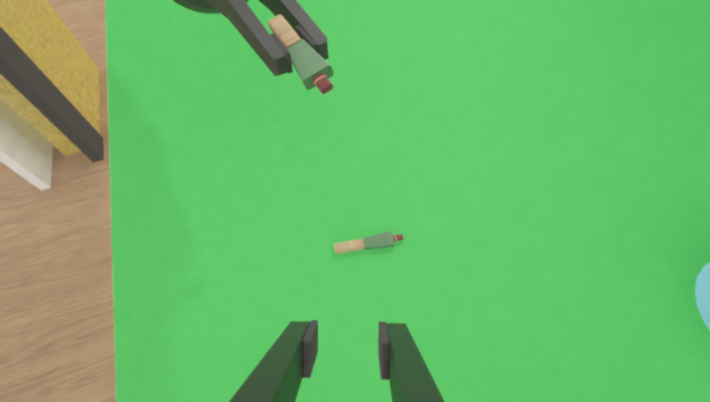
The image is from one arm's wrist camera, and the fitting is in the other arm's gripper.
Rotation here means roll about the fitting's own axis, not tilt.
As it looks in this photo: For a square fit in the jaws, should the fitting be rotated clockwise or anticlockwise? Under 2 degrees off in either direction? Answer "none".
clockwise
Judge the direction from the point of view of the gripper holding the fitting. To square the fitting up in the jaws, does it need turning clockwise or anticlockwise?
anticlockwise
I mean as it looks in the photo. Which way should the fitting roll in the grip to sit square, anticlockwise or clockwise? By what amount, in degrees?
15 degrees clockwise
